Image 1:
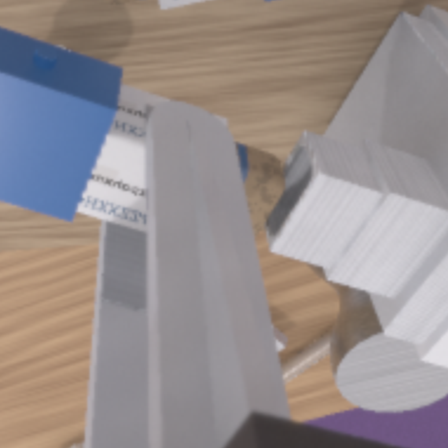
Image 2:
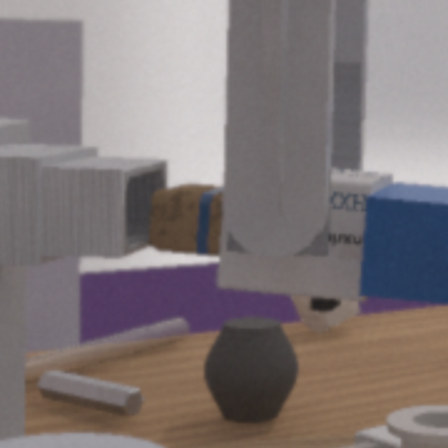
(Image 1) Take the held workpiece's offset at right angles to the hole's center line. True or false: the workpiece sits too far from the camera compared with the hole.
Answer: True

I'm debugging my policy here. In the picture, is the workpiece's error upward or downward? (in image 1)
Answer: Downward

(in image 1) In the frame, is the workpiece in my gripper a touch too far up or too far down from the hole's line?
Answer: down

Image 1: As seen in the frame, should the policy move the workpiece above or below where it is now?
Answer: Above

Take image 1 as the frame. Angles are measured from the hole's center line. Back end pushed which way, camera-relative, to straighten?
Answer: Toward the camera.
